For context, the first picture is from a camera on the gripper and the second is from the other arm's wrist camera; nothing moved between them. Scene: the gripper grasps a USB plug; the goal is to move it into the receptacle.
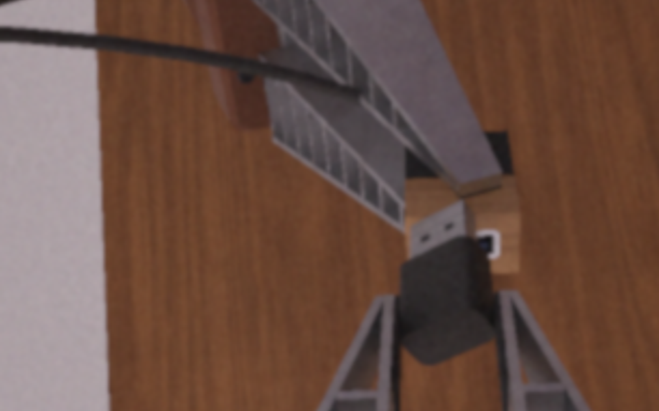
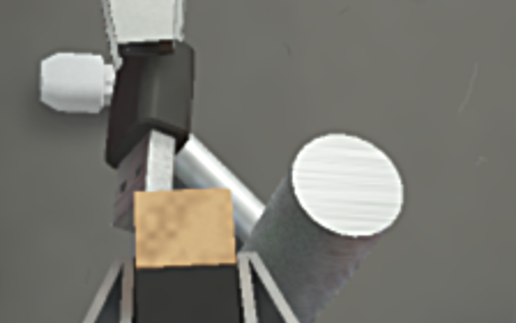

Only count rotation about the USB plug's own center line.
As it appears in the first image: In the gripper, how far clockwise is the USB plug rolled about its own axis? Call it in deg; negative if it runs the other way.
-30
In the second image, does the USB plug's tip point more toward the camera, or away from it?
Toward
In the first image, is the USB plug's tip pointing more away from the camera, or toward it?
Away
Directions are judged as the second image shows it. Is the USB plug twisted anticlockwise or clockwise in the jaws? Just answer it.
Clockwise
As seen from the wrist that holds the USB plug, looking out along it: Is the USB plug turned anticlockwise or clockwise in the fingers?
Anticlockwise
